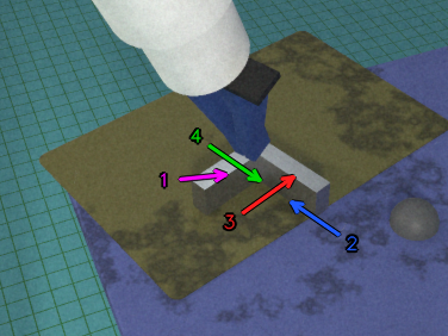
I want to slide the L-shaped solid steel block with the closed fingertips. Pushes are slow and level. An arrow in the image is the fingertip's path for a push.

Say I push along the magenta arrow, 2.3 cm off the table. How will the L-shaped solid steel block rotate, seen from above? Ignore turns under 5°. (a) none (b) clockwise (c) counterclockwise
c
